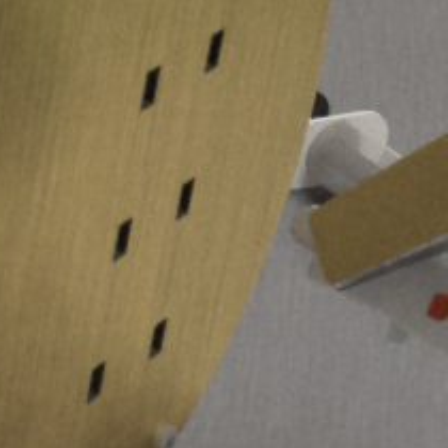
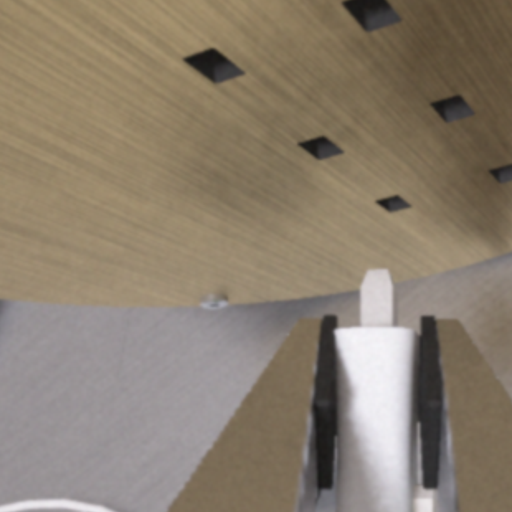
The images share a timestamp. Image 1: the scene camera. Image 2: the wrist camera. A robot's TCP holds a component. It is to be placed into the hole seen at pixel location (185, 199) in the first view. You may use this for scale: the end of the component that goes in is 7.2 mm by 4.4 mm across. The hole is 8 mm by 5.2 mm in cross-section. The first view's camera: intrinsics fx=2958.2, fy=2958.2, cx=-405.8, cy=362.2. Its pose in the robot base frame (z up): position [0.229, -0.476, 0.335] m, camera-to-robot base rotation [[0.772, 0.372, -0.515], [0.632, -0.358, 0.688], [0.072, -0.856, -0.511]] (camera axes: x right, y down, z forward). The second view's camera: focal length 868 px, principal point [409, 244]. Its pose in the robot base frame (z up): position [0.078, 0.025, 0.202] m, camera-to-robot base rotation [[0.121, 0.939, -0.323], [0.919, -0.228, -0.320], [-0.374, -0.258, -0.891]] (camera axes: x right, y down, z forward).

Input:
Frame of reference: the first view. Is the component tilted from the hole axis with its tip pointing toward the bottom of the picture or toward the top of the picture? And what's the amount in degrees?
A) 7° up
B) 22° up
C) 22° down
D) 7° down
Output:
A
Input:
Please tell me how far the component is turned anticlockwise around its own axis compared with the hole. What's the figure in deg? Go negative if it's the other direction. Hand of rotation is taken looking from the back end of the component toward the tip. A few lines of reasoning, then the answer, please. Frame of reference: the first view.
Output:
Across its tip, its midline runs from [292, 228] to [302, 205]
Matched to the hole, that would run from [294, 228] to [300, 206]
So it's rolled about 17° clockwise
So: -17
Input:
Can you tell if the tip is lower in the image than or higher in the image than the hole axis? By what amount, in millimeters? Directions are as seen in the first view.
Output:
higher, 4.4 mm
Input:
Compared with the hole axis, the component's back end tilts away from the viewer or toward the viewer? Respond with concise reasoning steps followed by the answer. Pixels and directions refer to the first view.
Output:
If it were straight, the component would be seen about 70° from end-on
It's seen about 64° from end-on
Its back end leans 70 - 64 = 6° toward the viewer, so its tip points away from the viewer
So: toward
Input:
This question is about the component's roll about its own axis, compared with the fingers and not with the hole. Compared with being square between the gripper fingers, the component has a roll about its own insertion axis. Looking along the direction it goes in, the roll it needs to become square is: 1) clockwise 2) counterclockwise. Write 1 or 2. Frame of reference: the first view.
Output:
1
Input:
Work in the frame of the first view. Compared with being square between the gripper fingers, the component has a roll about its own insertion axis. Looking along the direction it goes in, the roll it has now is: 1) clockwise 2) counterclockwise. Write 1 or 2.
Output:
2
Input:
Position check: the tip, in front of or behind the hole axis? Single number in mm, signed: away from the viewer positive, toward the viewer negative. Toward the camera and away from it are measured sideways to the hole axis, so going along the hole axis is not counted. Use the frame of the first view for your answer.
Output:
-14.9
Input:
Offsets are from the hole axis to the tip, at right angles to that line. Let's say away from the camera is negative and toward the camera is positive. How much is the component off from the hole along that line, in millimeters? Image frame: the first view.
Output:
+14.9 mm
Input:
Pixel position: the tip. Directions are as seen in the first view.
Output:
[297, 217]
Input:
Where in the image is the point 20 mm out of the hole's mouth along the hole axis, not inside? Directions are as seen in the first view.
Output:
[279, 236]
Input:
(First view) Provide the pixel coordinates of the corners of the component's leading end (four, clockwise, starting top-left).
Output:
[298, 205], [306, 205], [296, 228], [288, 228]
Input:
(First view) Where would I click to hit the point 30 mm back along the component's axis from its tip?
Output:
[434, 293]
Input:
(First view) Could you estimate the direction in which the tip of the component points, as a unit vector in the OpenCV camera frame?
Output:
[-0.66, -0.48, 0.58]
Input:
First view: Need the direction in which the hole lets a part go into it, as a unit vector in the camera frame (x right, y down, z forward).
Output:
[-0.77, -0.37, 0.52]
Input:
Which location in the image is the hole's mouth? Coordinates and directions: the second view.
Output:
[452, 109]
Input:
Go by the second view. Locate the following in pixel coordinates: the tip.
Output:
[380, 272]
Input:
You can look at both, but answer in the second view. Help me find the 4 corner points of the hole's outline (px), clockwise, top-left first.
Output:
[428, 103], [460, 93], [476, 114], [446, 123]
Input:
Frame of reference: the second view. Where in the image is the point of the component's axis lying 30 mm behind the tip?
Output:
[378, 494]
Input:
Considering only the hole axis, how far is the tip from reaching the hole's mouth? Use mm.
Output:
27.2 mm
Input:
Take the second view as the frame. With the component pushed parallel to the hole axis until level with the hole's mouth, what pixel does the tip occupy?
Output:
[360, 100]
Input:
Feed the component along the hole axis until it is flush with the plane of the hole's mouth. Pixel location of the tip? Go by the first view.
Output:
[165, 166]
